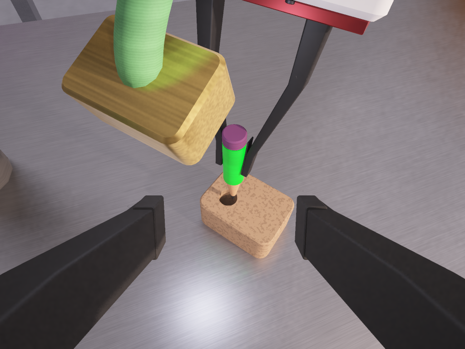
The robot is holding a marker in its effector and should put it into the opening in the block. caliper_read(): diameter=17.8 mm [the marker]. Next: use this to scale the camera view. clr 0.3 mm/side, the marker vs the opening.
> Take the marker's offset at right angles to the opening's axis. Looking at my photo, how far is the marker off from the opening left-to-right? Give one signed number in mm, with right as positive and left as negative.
+5 mm
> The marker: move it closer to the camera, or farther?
Farther
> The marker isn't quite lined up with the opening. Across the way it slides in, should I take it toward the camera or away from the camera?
away
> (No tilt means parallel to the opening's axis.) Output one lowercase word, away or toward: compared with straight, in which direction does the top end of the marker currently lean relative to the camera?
toward
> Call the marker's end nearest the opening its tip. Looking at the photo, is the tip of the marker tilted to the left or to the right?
To the right.
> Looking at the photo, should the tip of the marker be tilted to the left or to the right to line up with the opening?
To the left.
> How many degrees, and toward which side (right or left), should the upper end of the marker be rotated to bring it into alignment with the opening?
2° to the right
